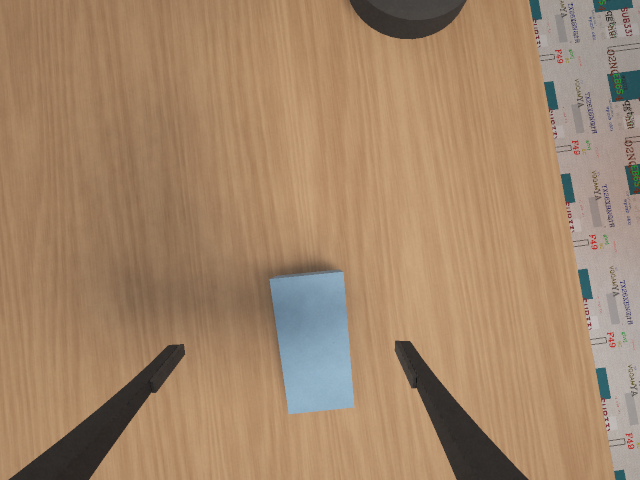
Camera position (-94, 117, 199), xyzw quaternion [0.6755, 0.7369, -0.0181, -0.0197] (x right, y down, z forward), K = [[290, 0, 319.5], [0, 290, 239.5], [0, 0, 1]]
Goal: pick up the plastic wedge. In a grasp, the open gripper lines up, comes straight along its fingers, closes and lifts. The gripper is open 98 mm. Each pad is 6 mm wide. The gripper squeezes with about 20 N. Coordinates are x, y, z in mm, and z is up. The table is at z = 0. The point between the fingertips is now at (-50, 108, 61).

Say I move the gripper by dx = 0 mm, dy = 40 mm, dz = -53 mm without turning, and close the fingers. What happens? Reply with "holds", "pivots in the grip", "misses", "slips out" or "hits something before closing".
hits something before closing

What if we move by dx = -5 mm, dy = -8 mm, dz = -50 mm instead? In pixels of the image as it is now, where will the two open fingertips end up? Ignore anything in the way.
(208, 314) and (362, 312)

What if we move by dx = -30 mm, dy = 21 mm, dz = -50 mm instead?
(259, 279) and (410, 277)
